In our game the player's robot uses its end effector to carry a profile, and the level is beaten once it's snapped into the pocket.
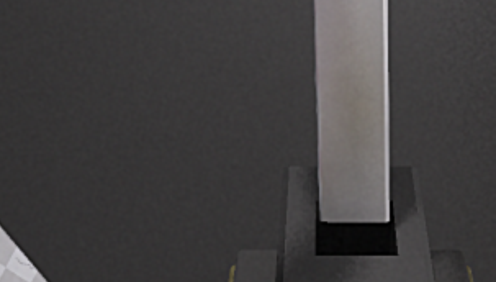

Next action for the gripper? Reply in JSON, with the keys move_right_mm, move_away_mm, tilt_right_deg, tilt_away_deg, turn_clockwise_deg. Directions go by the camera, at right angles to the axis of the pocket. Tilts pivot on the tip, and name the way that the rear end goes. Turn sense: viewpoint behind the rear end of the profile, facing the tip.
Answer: {"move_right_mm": 0.1, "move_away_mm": -3.2, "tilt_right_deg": 2, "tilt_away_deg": -12, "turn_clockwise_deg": -4}
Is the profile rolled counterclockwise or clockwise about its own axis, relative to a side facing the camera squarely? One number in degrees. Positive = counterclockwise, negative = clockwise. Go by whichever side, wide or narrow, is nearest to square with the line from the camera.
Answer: -2.5
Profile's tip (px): (355, 205)
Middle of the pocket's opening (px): (355, 226)
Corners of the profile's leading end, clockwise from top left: (324, 189), (389, 189), (389, 222), (319, 221)
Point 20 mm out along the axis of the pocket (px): (358, 113)
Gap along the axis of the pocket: 1.4 mm
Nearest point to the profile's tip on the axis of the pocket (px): (355, 219)
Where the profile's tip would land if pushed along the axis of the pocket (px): (355, 212)
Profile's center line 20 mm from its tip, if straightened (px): (358, 92)
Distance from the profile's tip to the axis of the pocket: 3.2 mm
